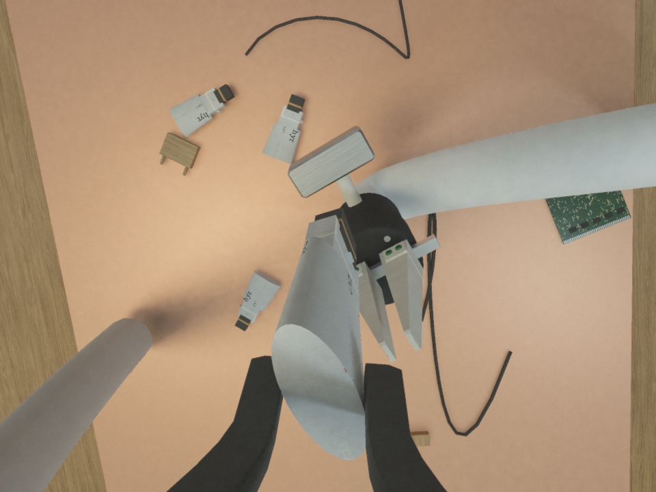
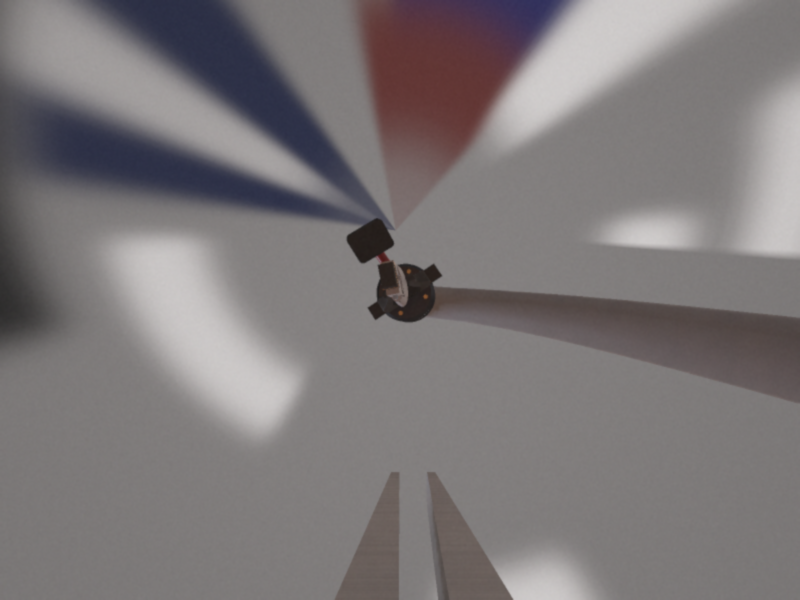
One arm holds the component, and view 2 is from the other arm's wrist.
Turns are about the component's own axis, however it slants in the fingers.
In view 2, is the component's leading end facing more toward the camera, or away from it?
Toward
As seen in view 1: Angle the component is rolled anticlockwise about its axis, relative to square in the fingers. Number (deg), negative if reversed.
+22
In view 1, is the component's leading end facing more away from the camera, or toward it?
Away
